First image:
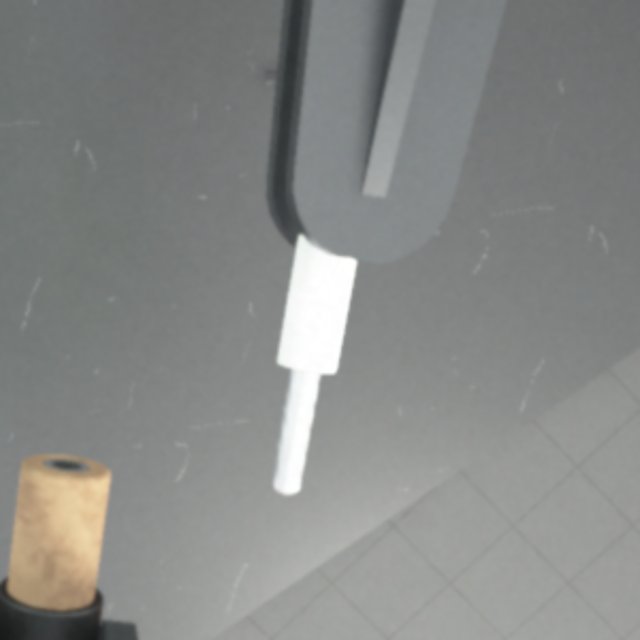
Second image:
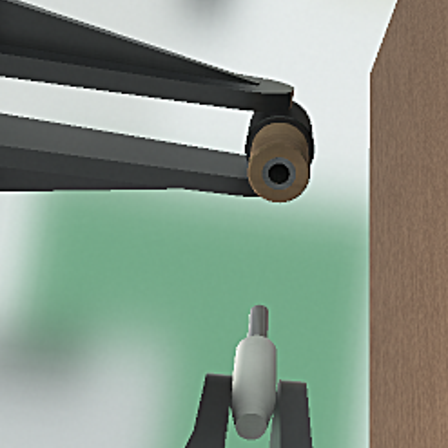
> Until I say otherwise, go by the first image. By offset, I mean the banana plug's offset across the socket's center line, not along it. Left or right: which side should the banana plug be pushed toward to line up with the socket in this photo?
left

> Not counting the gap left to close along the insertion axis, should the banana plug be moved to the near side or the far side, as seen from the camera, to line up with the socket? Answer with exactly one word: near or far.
near

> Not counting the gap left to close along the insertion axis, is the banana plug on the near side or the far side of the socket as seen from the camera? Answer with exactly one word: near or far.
far

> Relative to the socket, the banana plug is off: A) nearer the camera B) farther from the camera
B
